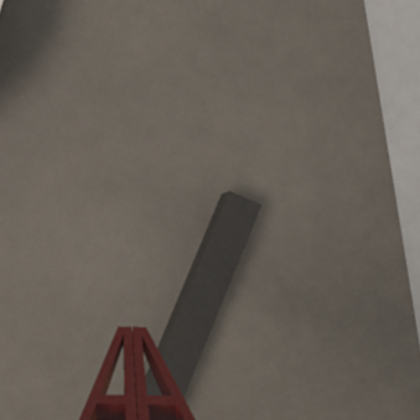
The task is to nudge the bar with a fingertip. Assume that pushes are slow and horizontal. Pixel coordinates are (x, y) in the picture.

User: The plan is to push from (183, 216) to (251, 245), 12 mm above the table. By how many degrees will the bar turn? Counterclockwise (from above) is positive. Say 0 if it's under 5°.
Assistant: -23
